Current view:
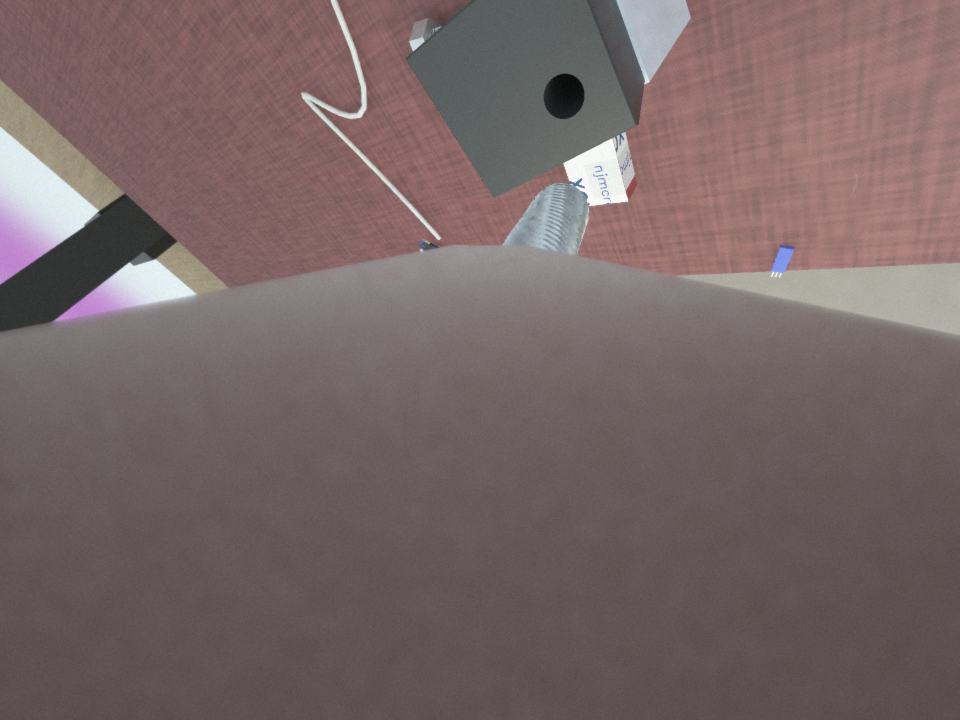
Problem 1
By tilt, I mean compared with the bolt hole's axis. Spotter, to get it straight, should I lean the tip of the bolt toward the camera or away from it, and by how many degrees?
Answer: Toward the camera, 13°
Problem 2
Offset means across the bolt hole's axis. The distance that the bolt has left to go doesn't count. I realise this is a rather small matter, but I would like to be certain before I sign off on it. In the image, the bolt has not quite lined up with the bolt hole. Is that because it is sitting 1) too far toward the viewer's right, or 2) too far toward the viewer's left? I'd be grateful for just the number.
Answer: 1
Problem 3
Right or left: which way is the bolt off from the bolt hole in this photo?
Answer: It's off to the right.
